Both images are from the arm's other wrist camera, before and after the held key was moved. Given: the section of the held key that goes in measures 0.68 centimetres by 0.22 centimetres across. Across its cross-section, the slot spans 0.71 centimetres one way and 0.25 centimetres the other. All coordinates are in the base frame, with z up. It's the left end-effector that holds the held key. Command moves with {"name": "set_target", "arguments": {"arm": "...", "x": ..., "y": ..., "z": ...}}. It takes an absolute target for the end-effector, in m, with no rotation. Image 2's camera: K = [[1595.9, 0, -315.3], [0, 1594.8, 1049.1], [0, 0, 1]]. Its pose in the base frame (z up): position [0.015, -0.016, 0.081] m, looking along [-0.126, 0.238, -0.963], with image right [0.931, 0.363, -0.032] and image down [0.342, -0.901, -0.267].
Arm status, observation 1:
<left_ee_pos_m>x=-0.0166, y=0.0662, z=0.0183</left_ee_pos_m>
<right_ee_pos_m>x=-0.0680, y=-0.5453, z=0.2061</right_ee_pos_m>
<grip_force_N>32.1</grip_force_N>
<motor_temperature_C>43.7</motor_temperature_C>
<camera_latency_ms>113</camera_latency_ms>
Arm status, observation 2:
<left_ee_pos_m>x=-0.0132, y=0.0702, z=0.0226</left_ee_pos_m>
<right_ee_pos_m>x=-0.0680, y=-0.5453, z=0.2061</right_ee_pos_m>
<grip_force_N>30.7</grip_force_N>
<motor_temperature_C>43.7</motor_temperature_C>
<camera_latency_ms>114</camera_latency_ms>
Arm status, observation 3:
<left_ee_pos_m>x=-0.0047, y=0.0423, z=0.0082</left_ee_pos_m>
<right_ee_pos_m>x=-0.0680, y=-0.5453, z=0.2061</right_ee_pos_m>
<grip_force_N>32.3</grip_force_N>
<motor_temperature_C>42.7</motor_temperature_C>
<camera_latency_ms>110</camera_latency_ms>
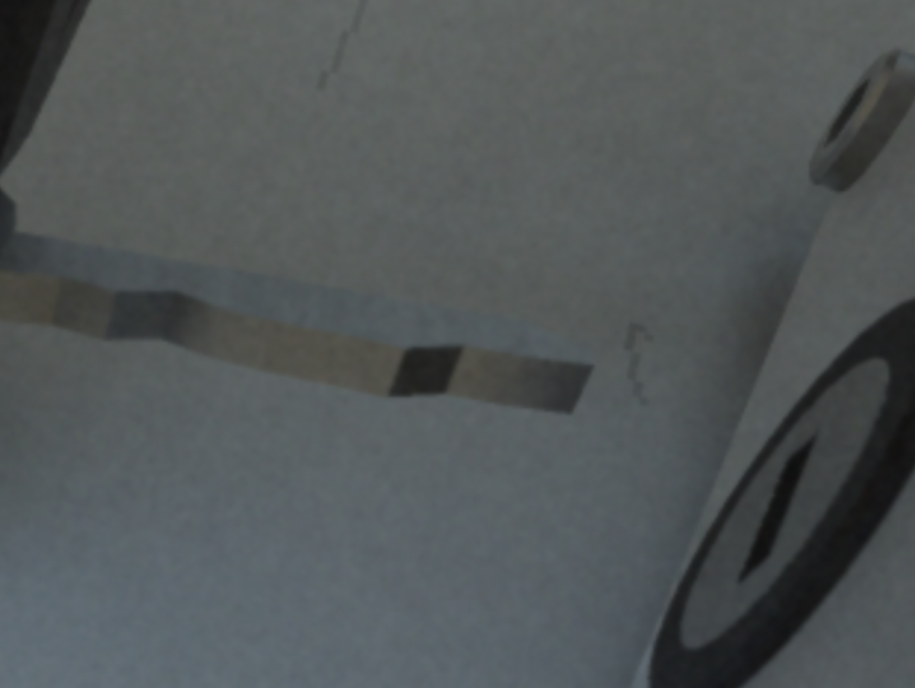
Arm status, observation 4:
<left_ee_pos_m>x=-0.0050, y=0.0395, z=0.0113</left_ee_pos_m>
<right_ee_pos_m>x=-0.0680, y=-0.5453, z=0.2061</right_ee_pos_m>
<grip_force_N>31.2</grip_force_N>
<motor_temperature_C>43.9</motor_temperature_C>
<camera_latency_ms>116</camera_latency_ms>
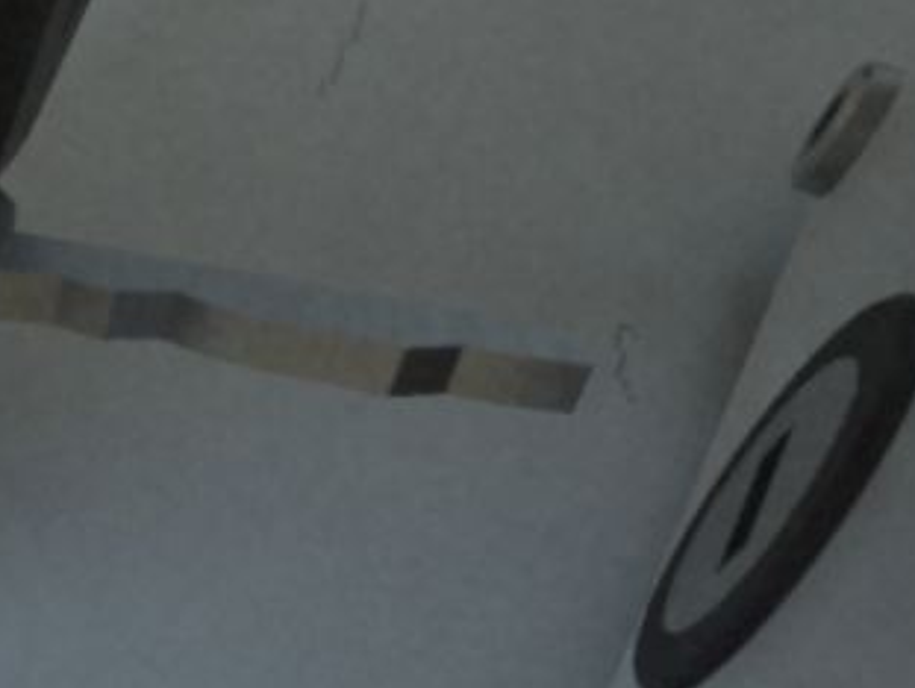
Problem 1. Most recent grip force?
31.2 N
